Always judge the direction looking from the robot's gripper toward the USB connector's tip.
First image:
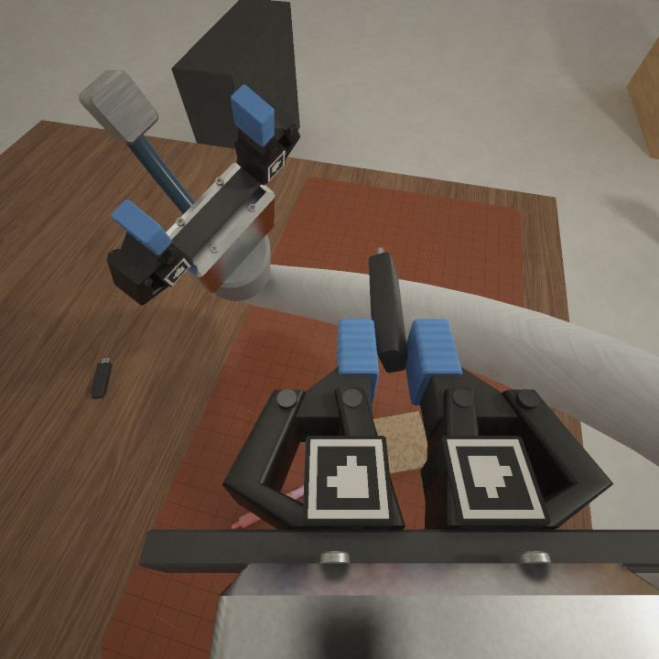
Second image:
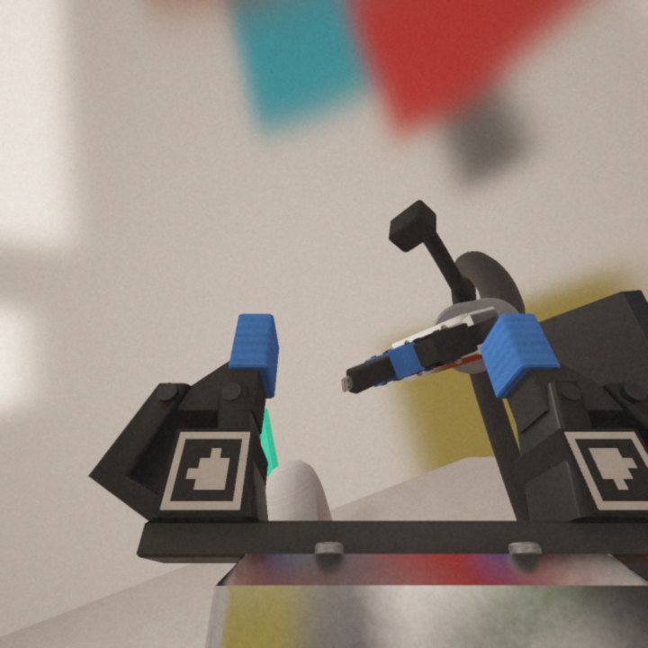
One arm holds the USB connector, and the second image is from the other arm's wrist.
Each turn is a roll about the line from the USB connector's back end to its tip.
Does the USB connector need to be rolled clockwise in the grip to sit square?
yes
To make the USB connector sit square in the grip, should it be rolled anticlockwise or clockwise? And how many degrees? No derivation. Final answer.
clockwise, 23 degrees
